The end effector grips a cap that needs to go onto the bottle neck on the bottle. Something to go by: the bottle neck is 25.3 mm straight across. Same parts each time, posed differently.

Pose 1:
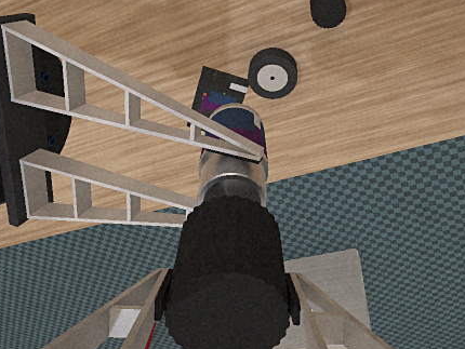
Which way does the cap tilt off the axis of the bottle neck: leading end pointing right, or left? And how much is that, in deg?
0.0 degrees
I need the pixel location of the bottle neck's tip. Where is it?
[232, 204]
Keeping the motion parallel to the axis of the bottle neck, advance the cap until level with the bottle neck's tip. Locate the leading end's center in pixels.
[232, 204]
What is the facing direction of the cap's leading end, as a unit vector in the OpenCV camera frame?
[0.00, -0.40, 0.91]

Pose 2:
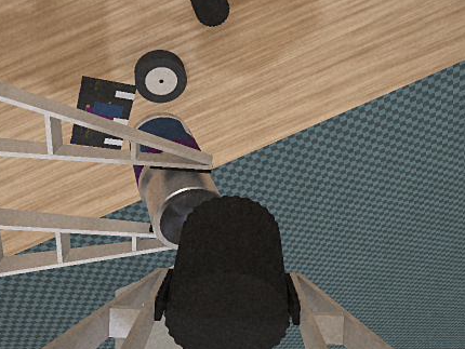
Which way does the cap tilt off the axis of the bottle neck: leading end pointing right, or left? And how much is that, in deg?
Right, 18.6 degrees
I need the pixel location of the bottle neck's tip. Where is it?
[190, 220]
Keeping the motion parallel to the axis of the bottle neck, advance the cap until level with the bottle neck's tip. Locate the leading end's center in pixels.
[219, 214]
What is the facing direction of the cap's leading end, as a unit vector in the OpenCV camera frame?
[0.00, -0.40, 0.91]

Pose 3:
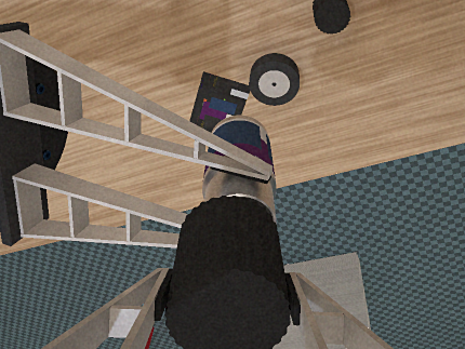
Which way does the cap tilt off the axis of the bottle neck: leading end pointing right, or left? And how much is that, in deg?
Left, 1.1 degrees
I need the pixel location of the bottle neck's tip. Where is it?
[239, 227]
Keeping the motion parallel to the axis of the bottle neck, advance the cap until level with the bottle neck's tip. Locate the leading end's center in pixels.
[229, 224]
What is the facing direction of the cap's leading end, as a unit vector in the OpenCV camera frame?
[-0.02, -0.38, 0.92]
